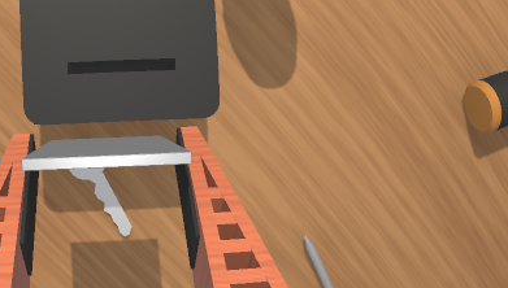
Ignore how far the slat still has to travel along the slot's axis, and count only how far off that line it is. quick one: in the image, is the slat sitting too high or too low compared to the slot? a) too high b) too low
b
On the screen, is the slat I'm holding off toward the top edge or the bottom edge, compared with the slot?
bottom
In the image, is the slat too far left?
Yes
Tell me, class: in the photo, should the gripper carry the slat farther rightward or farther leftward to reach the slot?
It should carry it farther rightward.
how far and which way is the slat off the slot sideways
6 mm left
